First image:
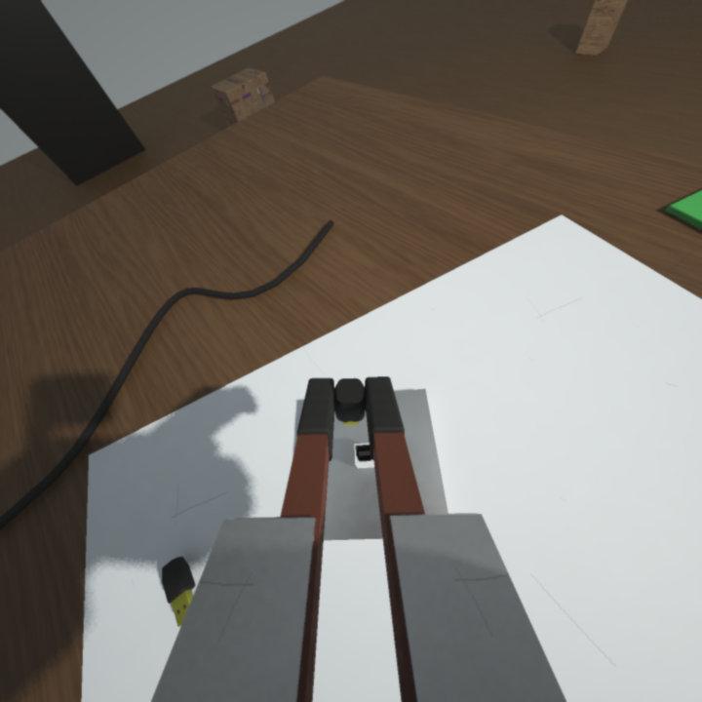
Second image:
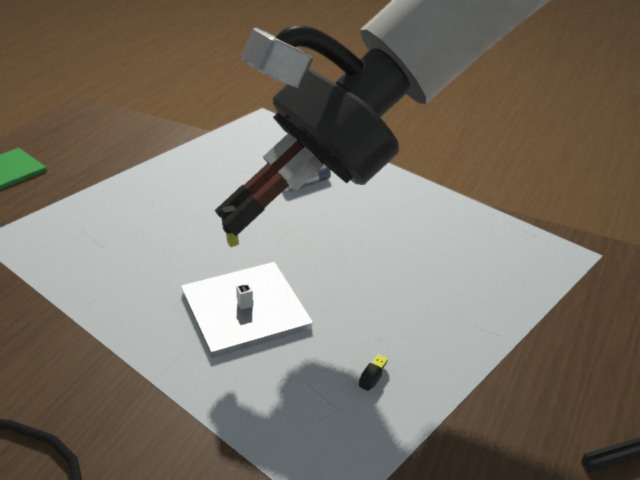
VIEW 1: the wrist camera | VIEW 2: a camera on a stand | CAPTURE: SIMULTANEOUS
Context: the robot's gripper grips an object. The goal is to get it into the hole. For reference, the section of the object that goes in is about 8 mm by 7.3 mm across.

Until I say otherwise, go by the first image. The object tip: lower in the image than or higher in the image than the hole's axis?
Higher
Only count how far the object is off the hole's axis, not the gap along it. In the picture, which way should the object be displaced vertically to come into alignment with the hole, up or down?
Down
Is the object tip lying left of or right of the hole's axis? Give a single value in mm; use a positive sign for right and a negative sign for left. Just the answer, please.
-1
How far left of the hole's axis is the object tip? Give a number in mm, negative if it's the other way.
+1
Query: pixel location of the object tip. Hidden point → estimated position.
[350, 417]
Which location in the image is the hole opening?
[364, 453]
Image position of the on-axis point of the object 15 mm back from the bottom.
[350, 404]
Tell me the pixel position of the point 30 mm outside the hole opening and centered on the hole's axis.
[356, 440]
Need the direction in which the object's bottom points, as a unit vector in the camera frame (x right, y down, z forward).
[0.01, 0.52, 0.85]
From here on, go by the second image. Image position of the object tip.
[233, 244]
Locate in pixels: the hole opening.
[244, 288]
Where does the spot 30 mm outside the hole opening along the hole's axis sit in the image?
[242, 257]
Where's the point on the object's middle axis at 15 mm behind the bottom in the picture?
[231, 226]
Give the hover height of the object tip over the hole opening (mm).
45
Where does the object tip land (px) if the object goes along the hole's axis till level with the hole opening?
[236, 290]
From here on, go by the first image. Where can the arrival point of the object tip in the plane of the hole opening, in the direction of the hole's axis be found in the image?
[363, 440]
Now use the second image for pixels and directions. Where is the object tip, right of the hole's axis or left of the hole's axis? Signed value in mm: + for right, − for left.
-6
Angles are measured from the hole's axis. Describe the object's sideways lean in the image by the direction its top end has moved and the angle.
Left, 3°
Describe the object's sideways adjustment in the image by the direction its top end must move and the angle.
Right, 3°
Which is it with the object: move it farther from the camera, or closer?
Move it farther from the camera, 2 mm.
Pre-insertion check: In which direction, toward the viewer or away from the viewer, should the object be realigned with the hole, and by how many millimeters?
Away from the viewer, 2 mm
